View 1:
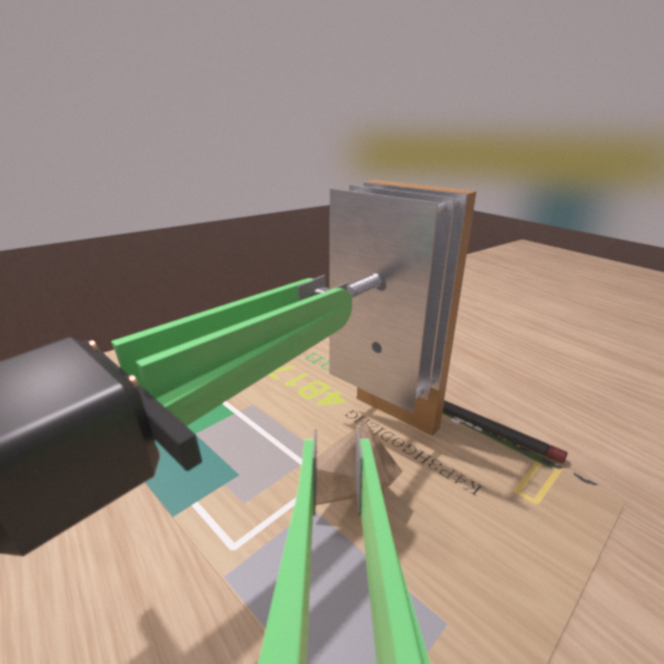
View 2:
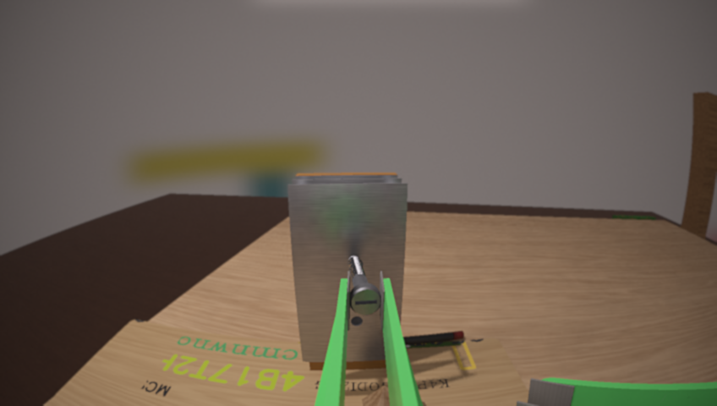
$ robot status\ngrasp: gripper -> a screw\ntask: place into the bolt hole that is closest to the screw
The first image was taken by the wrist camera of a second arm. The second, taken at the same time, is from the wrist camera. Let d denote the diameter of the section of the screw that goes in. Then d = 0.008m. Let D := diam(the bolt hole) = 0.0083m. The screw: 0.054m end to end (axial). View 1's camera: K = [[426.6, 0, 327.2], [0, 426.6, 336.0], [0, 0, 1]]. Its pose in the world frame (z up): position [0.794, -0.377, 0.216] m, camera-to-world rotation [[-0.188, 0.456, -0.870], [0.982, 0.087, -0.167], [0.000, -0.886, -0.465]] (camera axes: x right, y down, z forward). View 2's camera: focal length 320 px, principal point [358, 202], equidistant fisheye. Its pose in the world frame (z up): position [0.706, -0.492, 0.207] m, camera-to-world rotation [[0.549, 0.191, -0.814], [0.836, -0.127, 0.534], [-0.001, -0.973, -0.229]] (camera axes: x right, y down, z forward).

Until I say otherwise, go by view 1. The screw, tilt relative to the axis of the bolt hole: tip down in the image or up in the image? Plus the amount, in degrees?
0 deg
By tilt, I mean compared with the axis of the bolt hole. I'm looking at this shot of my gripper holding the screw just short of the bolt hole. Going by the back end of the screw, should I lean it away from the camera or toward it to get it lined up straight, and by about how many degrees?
Away from the camera, 4°
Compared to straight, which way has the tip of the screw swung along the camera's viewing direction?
Away from the camera
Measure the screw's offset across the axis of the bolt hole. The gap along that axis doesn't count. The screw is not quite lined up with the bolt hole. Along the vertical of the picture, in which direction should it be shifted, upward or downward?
Downward
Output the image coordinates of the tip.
[375, 280]
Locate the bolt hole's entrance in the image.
[380, 284]
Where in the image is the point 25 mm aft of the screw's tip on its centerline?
[352, 290]
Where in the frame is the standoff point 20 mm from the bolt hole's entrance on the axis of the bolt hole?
[360, 294]
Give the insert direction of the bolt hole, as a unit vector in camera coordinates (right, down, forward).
[0.65, -0.35, 0.67]
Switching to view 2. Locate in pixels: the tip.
[354, 261]
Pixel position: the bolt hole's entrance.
[356, 264]
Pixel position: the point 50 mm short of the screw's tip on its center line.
[364, 298]
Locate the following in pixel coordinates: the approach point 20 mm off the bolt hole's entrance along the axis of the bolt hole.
[358, 278]
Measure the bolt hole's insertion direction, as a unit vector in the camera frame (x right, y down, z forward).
[-0.06, -0.23, 0.97]
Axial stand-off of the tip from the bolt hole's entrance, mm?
2.8 mm
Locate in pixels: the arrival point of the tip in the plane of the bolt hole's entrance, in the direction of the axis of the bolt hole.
[353, 259]
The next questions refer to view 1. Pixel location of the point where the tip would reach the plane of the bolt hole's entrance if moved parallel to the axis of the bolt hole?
[378, 278]
